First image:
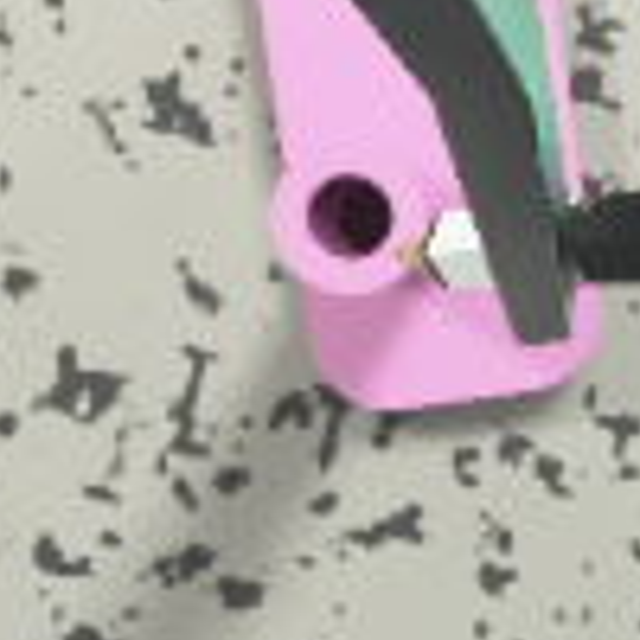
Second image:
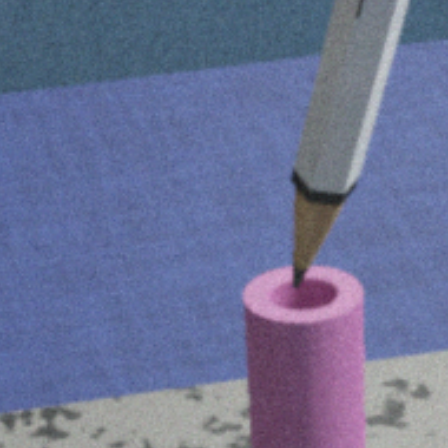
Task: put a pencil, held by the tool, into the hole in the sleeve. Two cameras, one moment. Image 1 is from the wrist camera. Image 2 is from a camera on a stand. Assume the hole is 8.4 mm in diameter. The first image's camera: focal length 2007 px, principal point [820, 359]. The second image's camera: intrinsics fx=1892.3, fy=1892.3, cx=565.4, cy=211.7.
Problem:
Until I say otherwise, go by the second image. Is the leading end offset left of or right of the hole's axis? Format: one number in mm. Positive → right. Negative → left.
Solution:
-0.9
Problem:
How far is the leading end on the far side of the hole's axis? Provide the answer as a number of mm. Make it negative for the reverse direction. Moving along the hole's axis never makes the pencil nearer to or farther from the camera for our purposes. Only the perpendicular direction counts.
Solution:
-5.8
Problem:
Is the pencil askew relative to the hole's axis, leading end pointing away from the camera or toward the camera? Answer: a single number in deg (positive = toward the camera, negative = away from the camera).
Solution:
-19
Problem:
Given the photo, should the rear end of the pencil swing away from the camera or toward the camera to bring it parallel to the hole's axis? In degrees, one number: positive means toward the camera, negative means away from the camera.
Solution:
-19
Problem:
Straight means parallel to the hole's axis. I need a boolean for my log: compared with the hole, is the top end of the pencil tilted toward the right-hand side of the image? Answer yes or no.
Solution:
yes
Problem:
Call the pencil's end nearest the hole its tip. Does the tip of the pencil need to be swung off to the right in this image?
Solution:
Yes.
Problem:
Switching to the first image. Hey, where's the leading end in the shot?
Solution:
[396, 254]
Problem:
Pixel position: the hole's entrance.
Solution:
[349, 218]
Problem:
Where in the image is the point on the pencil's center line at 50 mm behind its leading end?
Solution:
[610, 239]
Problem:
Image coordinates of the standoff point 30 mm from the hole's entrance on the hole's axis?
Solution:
[314, 217]
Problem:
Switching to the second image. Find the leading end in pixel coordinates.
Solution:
[295, 286]
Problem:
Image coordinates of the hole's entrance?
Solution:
[303, 293]
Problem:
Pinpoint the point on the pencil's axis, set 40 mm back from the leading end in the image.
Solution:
[362, 36]
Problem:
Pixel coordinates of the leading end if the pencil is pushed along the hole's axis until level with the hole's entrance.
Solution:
[296, 316]
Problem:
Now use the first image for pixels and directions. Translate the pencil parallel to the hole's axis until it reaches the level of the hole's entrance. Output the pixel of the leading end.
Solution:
[400, 253]
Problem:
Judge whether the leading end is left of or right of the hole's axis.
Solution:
right
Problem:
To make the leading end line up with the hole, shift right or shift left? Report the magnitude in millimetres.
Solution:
left, 4.8 mm
